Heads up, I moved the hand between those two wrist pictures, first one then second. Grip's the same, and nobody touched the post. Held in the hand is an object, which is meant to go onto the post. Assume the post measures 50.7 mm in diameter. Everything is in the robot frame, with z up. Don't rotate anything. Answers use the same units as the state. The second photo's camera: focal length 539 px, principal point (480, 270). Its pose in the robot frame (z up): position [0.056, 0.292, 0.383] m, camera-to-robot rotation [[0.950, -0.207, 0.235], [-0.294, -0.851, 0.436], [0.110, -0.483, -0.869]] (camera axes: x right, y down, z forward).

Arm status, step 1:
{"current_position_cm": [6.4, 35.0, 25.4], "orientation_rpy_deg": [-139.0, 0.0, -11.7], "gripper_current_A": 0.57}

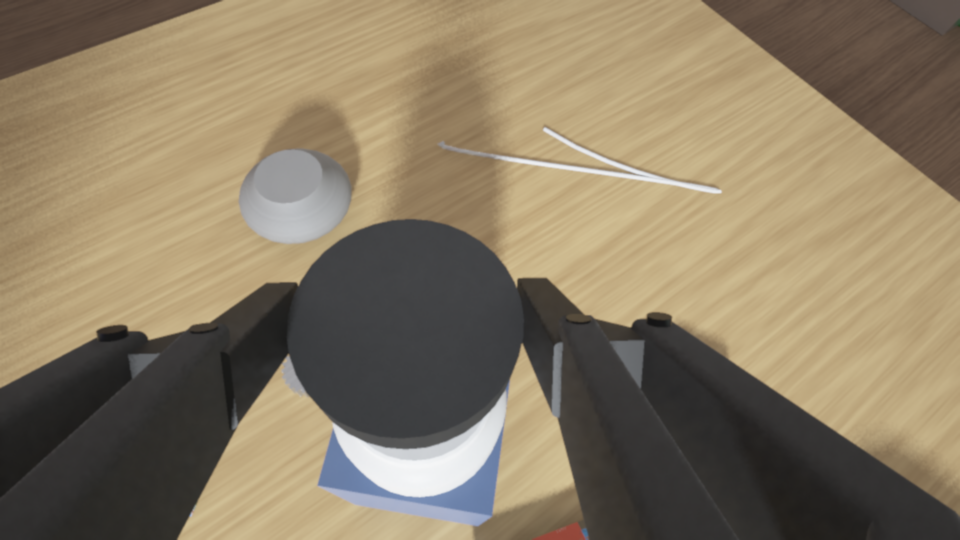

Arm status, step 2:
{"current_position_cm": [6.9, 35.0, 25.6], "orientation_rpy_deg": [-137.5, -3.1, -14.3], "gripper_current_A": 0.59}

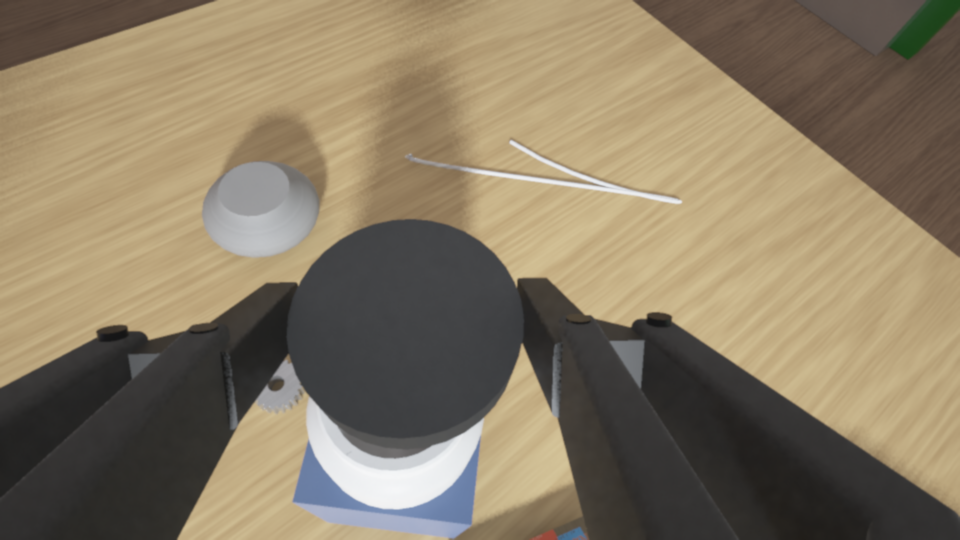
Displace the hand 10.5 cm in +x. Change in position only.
[10.5, 0.0, 0.0]
